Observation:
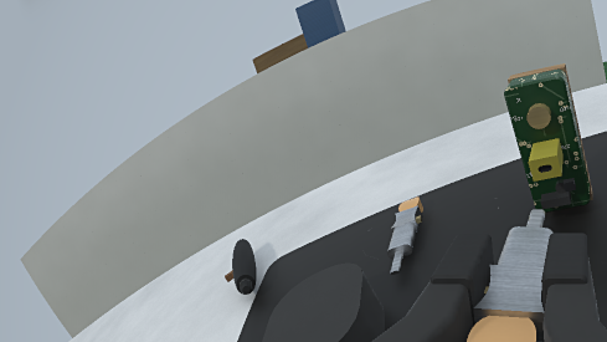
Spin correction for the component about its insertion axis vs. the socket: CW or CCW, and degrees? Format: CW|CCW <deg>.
CCW 15
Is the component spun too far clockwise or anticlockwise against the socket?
clockwise
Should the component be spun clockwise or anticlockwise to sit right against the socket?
anticlockwise
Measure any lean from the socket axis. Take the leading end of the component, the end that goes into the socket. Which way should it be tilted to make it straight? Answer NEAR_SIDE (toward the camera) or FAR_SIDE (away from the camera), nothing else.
NEAR_SIDE
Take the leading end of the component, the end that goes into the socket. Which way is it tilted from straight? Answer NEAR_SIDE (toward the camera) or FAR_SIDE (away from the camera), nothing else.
FAR_SIDE
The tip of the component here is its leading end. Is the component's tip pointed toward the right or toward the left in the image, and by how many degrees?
Toward the right, 3°
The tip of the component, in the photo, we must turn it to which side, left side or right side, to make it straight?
left
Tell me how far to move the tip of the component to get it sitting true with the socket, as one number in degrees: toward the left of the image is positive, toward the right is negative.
3°
